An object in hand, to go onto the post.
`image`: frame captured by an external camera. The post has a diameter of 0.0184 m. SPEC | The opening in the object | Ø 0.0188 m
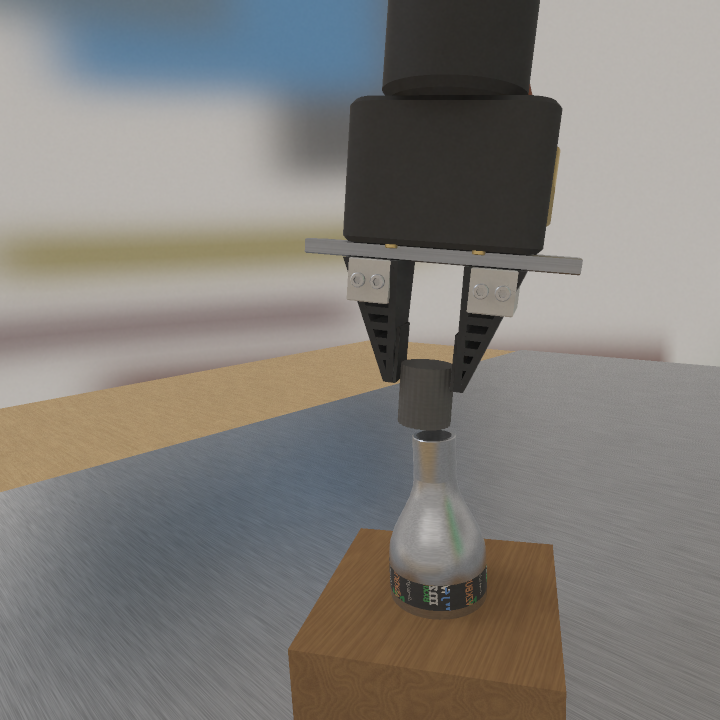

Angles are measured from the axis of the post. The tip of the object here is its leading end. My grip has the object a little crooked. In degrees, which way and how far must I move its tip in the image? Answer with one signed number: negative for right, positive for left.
-5°
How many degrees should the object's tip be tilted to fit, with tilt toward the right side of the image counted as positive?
5°
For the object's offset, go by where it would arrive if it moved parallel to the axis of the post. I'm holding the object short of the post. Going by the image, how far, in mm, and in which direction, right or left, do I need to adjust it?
4 mm, right
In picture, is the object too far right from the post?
No
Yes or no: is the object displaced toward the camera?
No
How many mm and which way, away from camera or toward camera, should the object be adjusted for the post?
3 mm toward the camera.
